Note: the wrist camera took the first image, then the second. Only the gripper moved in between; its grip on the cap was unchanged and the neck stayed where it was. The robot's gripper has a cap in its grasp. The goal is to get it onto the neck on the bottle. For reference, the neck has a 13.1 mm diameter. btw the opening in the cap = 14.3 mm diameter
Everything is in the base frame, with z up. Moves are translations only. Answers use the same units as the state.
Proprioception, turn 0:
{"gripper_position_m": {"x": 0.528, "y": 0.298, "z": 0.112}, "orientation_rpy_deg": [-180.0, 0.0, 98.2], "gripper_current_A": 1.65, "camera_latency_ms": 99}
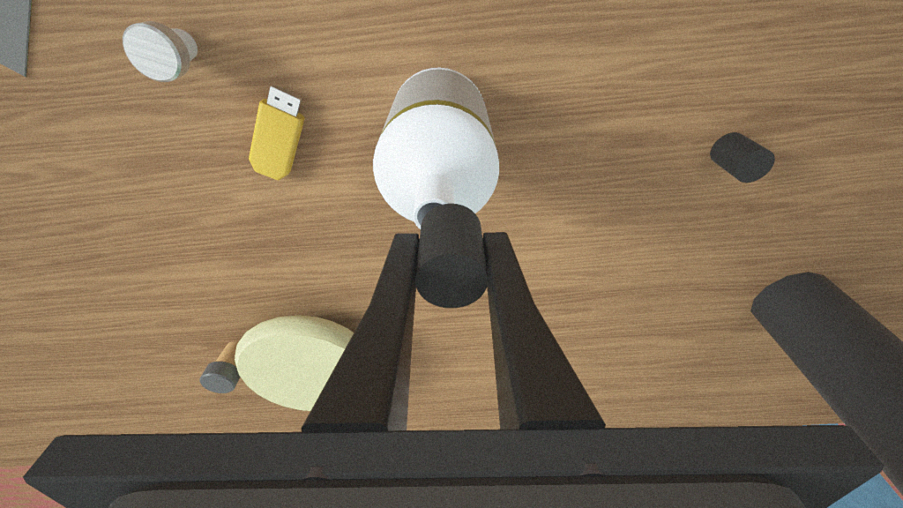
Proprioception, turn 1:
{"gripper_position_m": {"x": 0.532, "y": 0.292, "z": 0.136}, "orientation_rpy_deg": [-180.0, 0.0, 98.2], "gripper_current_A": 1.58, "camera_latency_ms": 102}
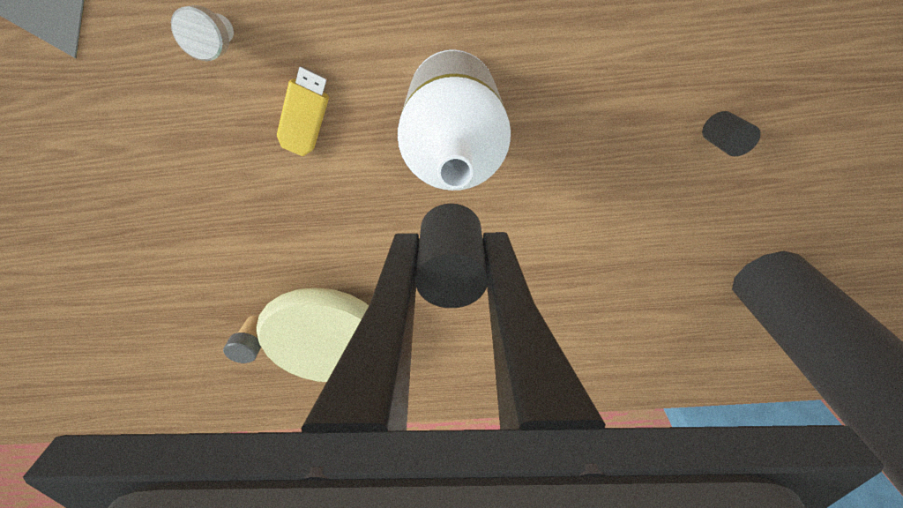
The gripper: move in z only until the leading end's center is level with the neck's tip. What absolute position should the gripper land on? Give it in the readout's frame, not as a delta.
{"x": 0.532, "y": 0.292, "z": 0.102}

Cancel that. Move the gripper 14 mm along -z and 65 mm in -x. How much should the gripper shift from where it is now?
{"x": -0.065, "y": 0.000, "z": -0.014}

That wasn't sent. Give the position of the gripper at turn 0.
{"x": 0.528, "y": 0.298, "z": 0.112}
